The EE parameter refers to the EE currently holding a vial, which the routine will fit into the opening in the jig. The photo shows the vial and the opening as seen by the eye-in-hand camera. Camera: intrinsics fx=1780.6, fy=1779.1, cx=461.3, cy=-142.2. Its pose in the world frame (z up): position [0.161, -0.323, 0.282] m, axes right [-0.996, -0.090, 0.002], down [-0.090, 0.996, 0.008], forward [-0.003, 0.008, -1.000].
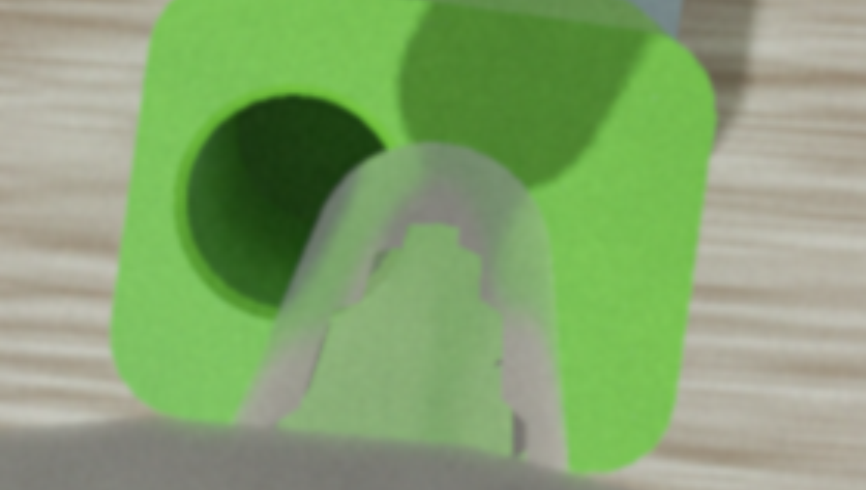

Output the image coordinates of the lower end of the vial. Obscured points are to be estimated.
(432, 259)

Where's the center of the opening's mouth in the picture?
(292, 203)

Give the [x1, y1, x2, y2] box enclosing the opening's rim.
[184, 95, 401, 311]

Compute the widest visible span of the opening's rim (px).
217 px

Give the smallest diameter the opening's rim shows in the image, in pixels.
215 px

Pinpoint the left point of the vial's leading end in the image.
(324, 258)

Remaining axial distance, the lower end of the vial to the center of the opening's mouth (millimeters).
Unclear when looking along the axis: roughly 27 to 53 mm. A side view would help.

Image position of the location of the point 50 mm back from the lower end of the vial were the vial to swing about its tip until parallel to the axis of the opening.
(424, 386)

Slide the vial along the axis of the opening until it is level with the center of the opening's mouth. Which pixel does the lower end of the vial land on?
(435, 206)

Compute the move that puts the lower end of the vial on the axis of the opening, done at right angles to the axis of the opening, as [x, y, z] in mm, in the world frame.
[19.5, 1.4, 0.0]

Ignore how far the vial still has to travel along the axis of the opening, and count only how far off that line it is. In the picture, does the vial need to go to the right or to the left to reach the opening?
It needs to go to the left.

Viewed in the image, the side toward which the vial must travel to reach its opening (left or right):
Left

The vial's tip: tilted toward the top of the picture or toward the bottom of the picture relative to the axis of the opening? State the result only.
up

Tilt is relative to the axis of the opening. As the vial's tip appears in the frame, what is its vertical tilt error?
Tip tilted up

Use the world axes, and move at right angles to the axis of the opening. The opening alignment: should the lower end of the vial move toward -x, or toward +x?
+x

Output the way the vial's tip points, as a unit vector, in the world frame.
[-0.03, -0.04, -1.00]

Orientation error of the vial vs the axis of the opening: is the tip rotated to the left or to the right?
right
